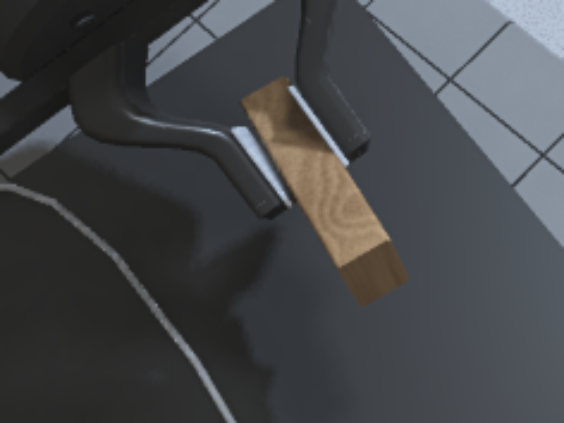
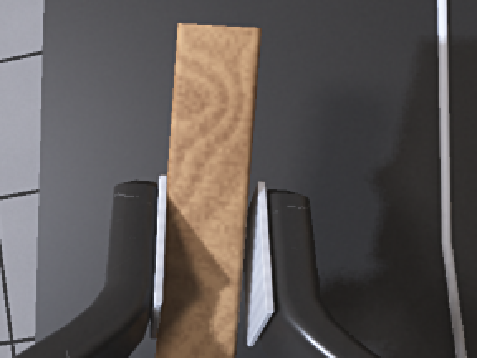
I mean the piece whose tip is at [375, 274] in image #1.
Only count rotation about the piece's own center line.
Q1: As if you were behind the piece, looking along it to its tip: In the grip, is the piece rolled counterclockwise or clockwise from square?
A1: counterclockwise
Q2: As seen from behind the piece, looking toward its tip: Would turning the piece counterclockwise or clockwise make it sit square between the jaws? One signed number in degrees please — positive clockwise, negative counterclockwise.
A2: 9
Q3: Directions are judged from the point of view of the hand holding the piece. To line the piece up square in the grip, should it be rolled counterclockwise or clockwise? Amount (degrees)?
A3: clockwise, 9 degrees
